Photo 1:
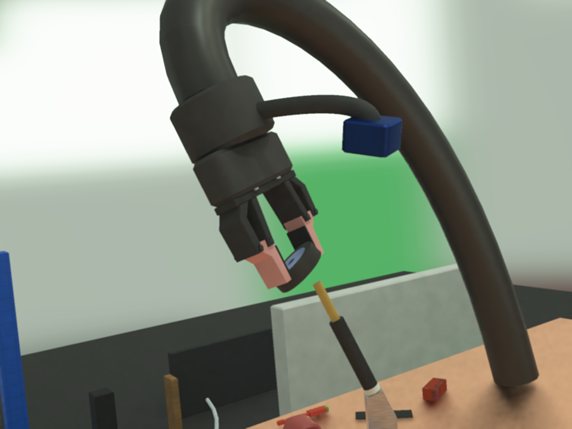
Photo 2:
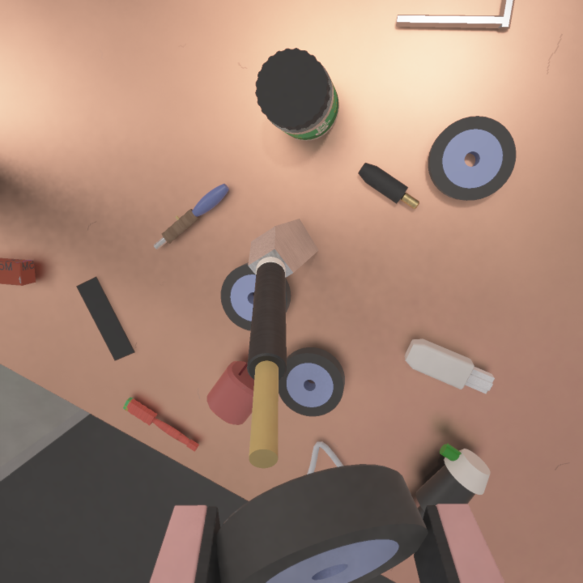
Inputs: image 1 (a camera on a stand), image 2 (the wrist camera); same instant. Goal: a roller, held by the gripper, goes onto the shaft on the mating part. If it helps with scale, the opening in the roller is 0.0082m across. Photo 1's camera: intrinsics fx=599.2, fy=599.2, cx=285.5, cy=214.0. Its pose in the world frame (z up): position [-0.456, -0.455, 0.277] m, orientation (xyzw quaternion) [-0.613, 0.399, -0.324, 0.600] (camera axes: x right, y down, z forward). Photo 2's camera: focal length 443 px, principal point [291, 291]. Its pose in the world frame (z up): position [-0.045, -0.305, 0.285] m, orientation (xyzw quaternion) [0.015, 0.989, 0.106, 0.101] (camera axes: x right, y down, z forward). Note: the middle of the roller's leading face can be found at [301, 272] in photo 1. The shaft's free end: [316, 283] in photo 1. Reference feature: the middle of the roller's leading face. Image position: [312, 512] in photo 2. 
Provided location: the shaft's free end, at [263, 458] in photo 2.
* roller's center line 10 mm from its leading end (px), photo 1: [293, 264]
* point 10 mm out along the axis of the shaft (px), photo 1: [311, 272]
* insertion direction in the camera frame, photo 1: [0.46, 0.88, 0.07]
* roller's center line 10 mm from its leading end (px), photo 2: [326, 559]
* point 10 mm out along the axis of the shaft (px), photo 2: [262, 493]
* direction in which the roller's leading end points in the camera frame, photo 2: [-0.27, -0.67, 0.69]
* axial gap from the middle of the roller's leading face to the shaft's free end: 15.4 mm
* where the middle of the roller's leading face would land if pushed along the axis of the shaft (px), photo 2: [308, 457]
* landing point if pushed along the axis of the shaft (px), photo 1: [310, 289]

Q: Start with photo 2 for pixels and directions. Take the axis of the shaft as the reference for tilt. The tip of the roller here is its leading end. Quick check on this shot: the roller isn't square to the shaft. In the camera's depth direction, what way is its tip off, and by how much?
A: Toward the camera, 12°

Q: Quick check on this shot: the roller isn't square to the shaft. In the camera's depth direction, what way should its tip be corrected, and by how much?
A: Away from the camera, 12°

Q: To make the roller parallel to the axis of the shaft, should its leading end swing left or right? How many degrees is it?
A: 14° right

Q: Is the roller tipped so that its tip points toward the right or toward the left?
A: Its tip points toward the left.

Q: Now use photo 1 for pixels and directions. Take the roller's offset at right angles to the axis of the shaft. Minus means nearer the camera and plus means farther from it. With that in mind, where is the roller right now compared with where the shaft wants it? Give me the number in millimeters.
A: -9.9 mm

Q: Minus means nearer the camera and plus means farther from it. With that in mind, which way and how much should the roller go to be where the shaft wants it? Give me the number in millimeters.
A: +9.9 mm
